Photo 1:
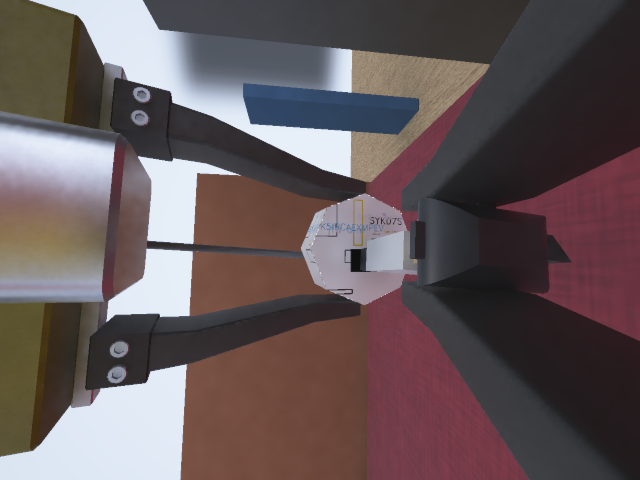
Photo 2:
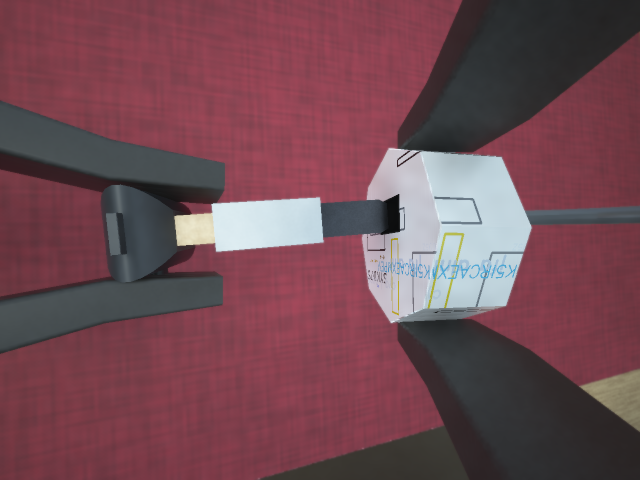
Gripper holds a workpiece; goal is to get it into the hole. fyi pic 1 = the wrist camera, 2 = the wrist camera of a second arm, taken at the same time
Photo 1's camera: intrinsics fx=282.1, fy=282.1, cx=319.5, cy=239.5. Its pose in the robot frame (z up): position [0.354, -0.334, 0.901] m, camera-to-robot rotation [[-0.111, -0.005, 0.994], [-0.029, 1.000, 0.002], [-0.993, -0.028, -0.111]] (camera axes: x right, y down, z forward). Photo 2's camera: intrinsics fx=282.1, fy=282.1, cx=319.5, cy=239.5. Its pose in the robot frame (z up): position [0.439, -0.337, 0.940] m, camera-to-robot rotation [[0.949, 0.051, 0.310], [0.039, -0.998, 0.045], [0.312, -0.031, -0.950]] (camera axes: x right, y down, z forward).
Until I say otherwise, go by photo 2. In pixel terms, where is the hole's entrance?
(389, 216)

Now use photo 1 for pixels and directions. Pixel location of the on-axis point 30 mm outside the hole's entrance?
(397, 263)

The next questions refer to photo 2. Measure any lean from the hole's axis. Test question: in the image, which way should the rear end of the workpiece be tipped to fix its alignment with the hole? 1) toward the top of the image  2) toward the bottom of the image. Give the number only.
1

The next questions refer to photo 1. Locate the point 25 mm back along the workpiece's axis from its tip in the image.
(398, 257)

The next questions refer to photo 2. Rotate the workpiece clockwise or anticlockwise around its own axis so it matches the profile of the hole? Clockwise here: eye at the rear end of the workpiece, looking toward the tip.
Anticlockwise

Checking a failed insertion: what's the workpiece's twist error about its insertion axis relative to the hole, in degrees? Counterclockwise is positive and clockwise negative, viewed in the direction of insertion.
-5°

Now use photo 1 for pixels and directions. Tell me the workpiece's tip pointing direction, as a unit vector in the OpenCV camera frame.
[-0.25, 0.12, 0.96]

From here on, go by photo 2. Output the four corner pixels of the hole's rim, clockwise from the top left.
(380, 202), (399, 193), (400, 231), (380, 235)

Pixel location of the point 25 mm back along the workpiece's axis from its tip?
(302, 222)

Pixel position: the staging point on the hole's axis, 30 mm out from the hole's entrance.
(291, 213)

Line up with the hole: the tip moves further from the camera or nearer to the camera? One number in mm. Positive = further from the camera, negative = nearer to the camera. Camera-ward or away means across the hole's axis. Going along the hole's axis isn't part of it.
-2.4

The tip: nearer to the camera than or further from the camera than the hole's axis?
Further

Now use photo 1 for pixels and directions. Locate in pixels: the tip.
(370, 260)

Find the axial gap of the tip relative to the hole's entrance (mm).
1.7

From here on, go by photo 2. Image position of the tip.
(380, 216)

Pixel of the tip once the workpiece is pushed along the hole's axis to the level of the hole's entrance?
(386, 216)

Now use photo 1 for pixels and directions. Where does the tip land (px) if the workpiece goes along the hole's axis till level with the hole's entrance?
(369, 260)

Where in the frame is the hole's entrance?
(364, 260)
